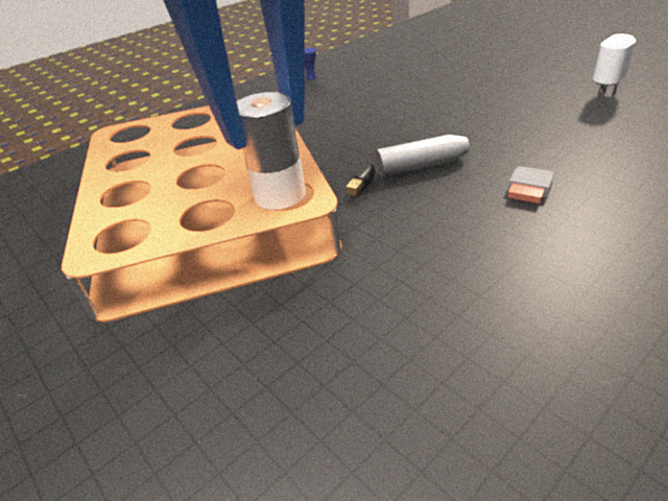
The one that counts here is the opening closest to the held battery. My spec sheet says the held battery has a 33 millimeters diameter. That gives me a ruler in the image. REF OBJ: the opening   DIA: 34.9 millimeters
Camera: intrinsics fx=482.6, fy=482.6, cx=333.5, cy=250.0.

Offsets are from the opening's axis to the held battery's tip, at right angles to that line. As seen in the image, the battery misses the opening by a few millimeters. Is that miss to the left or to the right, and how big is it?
To the left, 4.5 mm
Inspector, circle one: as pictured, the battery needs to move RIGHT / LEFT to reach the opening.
Right
